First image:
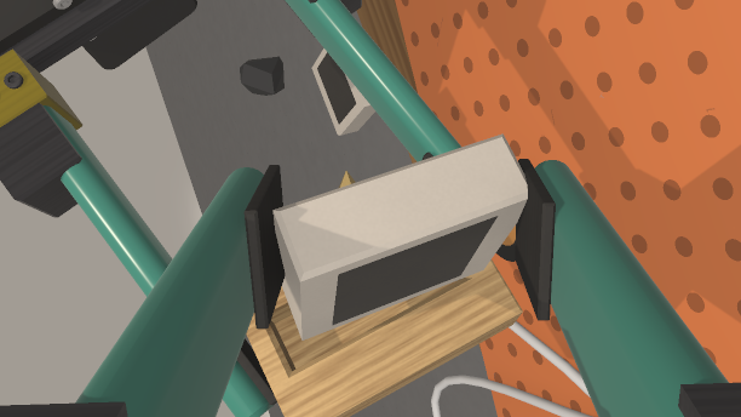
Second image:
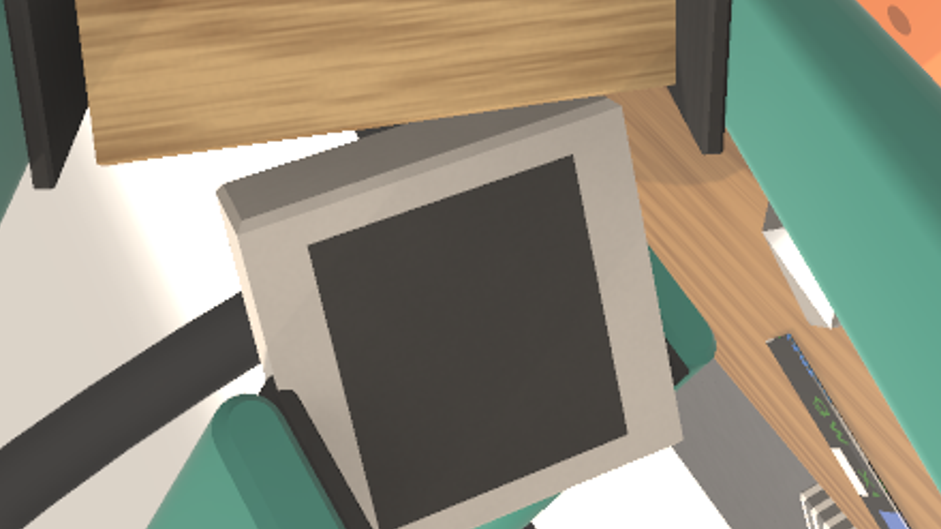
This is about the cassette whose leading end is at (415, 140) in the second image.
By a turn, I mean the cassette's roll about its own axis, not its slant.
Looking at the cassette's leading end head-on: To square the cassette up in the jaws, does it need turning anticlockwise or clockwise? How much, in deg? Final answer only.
Anticlockwise, 22°
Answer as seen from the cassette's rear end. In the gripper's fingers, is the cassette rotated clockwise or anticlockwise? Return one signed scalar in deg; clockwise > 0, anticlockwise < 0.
-22
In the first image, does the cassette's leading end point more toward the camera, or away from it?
Away
